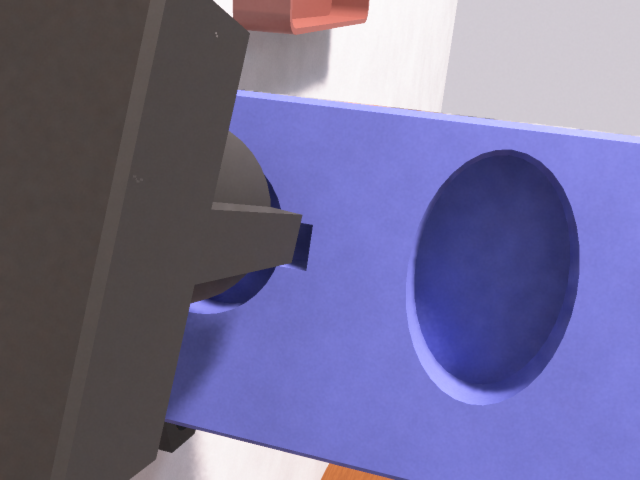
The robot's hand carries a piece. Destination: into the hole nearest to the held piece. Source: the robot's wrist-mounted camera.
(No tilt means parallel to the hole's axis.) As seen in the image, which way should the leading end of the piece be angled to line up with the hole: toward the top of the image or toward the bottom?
top
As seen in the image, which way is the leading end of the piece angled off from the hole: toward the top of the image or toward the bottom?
bottom
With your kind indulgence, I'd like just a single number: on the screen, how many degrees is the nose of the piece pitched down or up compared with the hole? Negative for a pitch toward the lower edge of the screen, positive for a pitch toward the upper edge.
-2°
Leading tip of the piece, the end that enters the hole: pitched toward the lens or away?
Away
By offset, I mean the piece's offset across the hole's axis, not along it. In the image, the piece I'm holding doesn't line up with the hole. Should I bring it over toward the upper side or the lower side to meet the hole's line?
lower
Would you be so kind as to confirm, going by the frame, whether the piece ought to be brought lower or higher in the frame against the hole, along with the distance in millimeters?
Lower, 5 mm
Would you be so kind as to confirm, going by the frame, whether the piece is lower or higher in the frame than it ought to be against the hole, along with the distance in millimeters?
Higher, 5 mm
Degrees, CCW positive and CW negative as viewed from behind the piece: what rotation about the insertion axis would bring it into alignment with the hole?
4°
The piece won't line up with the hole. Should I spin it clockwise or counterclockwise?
Spin it 4° counterclockwise.
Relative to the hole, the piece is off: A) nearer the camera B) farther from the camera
A
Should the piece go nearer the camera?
No
